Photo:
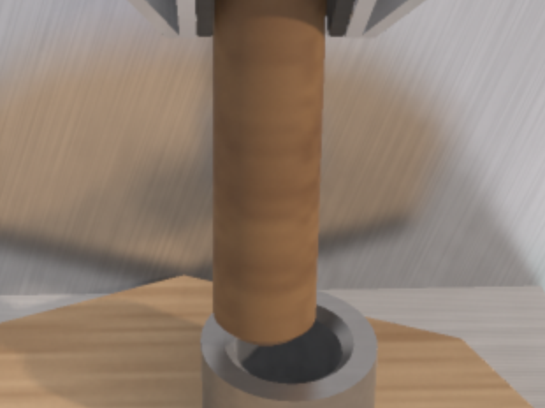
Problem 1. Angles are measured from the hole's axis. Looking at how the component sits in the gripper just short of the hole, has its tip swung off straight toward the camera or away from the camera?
Its tip has swung 4° toward the camera.
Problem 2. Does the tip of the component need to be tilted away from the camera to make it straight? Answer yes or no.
yes
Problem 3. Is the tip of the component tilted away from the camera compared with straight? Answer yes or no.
no
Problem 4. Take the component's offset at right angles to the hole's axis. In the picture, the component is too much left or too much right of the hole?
Too much left
